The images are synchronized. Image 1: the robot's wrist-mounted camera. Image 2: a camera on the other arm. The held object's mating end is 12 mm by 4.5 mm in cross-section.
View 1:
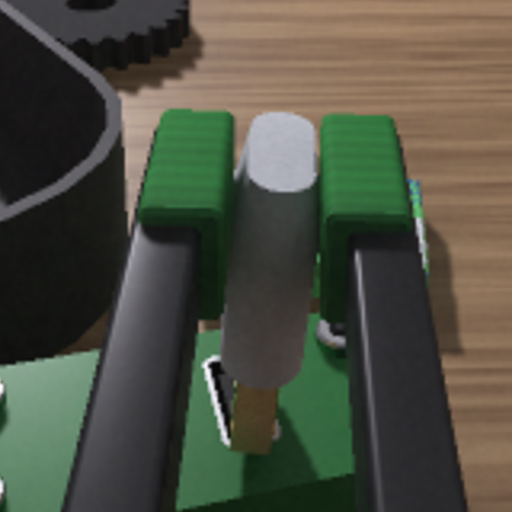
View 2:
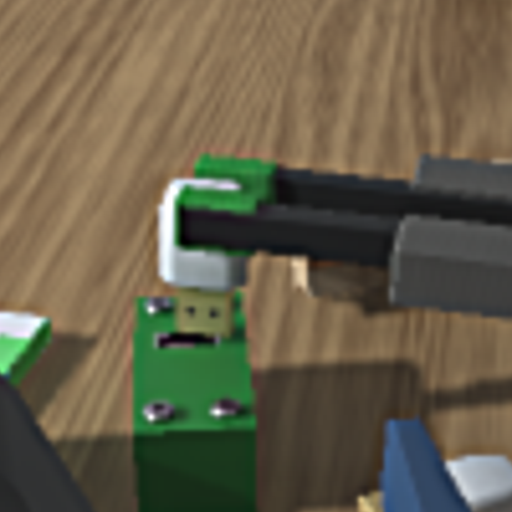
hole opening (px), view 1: [240, 397]
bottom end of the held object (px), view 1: [252, 410]
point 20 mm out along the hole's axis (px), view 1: [241, 253]
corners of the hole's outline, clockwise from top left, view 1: [207, 362], [250, 354], [277, 435], [229, 445]
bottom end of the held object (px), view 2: [204, 330]
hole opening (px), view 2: [187, 339]
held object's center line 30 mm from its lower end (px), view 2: [204, 202]
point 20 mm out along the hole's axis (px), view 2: [182, 259]
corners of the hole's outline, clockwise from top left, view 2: [157, 334], [215, 332], [216, 344], [157, 347]
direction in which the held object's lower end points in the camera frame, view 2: [0.03, 0.86, 0.50]
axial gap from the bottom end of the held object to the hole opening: 1.9 mm
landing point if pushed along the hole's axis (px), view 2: [205, 337]
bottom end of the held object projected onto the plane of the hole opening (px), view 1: [252, 423]
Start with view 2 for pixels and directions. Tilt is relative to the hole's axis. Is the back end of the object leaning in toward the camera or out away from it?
away
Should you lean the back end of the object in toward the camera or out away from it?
toward
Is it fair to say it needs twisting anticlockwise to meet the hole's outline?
Yes
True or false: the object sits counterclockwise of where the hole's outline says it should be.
False.
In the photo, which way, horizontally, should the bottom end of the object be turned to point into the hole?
Right
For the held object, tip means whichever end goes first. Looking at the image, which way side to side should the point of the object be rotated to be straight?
Right
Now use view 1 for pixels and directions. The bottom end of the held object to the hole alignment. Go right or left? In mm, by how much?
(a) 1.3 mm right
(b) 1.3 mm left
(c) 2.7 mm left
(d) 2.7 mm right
b
